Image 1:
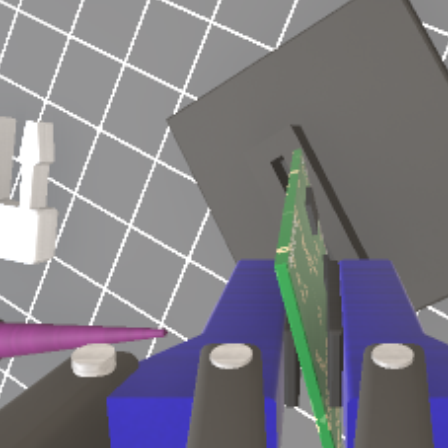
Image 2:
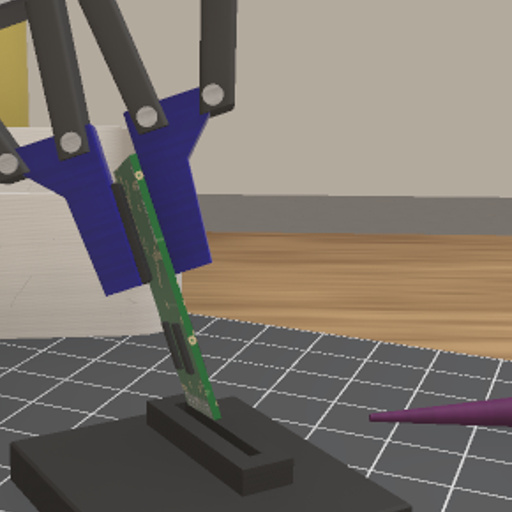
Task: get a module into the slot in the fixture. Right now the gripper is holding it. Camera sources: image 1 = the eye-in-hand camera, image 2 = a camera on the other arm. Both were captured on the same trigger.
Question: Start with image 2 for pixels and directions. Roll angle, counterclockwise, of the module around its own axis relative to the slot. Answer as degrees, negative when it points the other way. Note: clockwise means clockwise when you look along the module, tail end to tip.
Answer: -18
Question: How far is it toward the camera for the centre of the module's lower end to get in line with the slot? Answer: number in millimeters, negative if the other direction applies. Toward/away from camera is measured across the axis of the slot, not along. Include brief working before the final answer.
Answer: Image 2: tip at (204, 411), slot at (215, 427)
Image 1: tip at (314, 219), slot at (309, 224)
Let g be the gap along the axis, d the offset away from image 2's camera, and s the offset to the right in image 2
s ≈ -2.7 mm
In image 2 it looks 3.4 mm out along the axis: 0.92 g + 0.4 d = 3.4
In image 1 it looks -0.7 mm across the axis (down is positive): 0.93 d - 0.38 s = -0.7
Solving: g = 4.5 mm, d = -1.9 mm
Final answer: -1.9
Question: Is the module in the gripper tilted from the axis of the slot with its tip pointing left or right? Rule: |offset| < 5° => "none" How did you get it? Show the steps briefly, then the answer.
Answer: Tip at (204, 411)
50 mm back along its center line: (135, 199)
If it were straight, that would be at (208, 192)
The difference has a component of 74.9 px left
At about 4.57 px/mm, that's 74.9 / 4.57 = 16.4 mm
Its tail end leans asin(16.4 / 50) = 19° that way, so its tip points right
Final answer: right
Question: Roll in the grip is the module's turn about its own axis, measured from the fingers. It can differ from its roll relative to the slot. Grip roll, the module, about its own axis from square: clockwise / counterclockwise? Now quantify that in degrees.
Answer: counterclockwise, 13°
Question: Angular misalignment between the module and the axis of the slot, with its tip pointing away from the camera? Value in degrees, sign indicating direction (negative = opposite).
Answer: -13
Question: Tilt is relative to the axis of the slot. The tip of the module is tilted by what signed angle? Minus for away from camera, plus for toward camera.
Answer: +13°
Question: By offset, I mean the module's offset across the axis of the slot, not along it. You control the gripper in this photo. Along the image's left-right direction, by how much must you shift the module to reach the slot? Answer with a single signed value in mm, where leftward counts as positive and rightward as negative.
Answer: -2.7 mm
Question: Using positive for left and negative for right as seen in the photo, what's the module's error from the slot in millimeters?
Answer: +2.7 mm
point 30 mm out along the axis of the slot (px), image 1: (250, 243)
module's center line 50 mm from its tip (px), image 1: (311, 341)
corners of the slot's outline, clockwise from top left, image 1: (269, 162), (282, 155), (350, 289), (337, 295)
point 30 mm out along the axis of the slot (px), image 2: (218, 300)
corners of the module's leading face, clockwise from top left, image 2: (188, 405), (194, 403), (221, 418), (214, 421)
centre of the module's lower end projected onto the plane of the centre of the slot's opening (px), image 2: (203, 430)
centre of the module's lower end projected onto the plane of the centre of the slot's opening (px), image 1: (321, 216)
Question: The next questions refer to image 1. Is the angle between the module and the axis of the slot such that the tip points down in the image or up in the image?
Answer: up
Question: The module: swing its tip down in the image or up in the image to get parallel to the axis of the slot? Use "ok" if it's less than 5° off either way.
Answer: down
